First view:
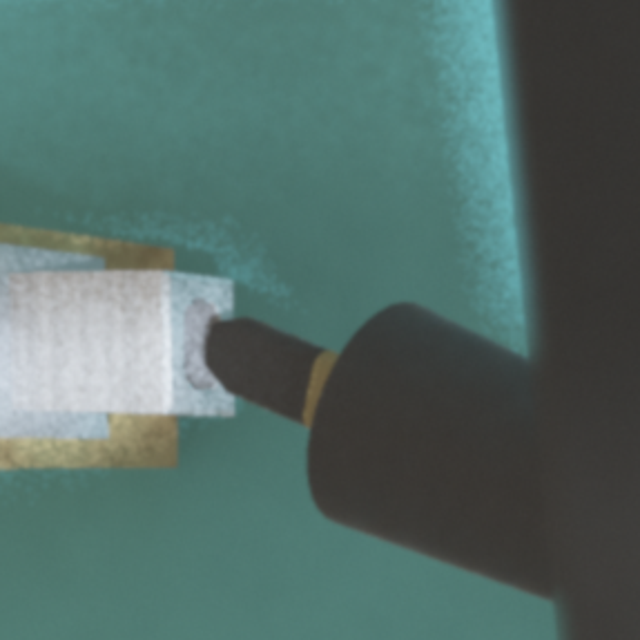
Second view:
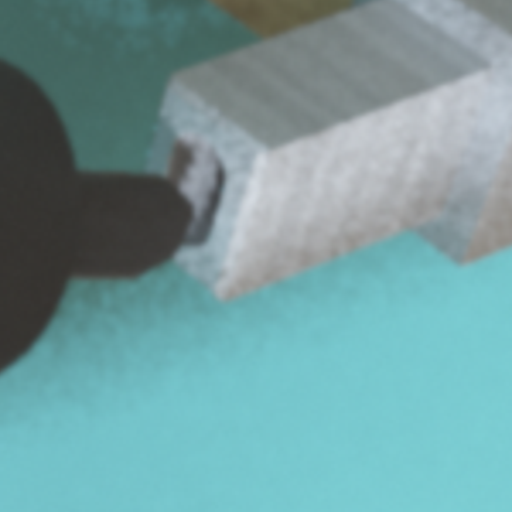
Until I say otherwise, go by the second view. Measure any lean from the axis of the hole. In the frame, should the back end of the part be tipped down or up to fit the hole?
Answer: down
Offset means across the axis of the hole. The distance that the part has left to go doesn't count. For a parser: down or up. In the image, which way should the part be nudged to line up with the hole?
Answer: up
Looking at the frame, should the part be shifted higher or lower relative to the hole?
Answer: Higher
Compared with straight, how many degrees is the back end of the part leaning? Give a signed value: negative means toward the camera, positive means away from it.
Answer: -12°
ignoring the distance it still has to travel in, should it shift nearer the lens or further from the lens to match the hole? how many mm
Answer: further from the lens, 1.2 mm
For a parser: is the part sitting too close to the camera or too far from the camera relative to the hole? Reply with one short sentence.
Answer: It is too close to the camera.
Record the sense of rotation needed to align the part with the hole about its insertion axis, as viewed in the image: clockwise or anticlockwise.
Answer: clockwise
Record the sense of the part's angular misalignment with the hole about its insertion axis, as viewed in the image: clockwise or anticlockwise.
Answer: anticlockwise
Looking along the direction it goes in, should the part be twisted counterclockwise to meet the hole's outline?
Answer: No.
